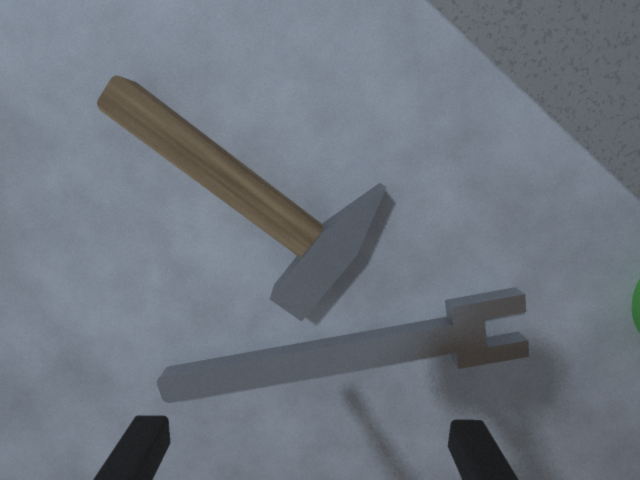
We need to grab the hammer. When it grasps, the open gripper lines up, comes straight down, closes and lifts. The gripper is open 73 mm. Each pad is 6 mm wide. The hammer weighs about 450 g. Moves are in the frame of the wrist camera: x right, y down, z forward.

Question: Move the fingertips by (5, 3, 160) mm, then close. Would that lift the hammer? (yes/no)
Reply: no
